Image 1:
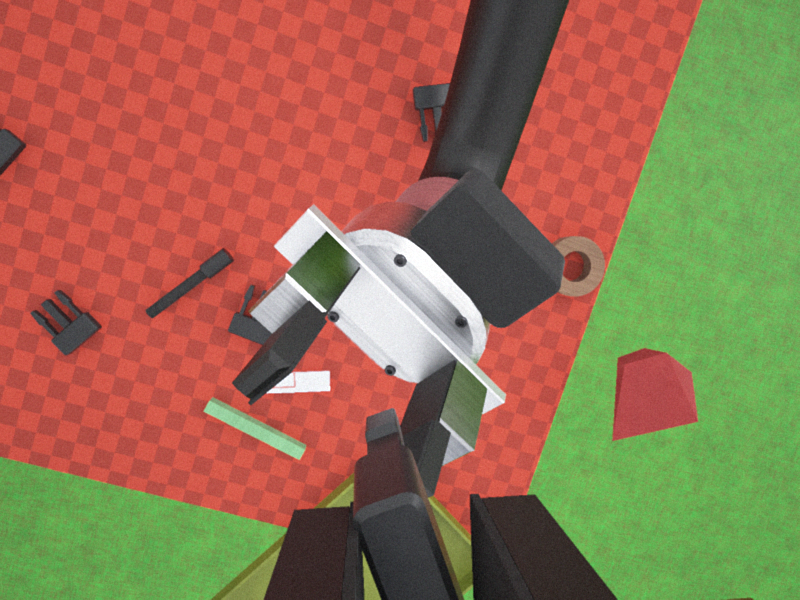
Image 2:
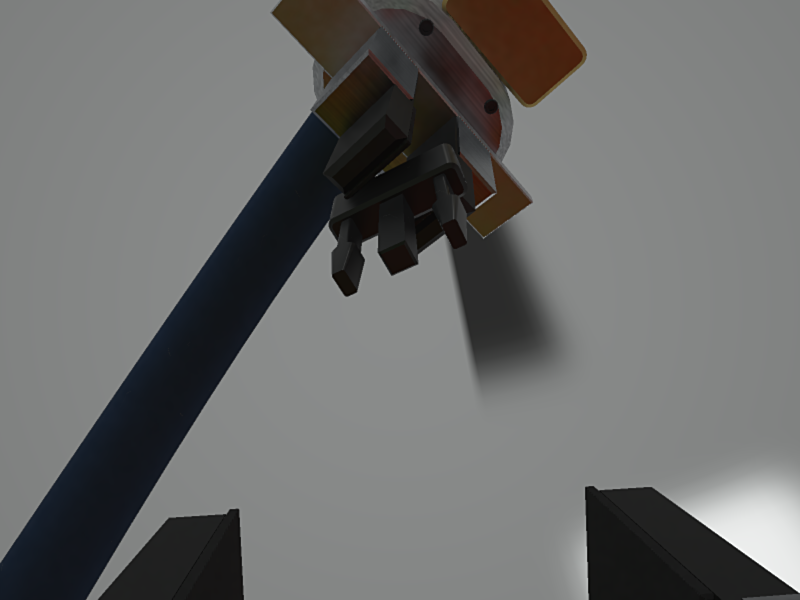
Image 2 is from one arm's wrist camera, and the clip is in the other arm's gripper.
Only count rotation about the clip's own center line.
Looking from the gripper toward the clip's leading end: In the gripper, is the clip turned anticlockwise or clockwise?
Anticlockwise
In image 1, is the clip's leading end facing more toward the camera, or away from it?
Away
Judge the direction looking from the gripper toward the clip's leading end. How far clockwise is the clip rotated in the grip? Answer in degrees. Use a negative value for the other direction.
-17
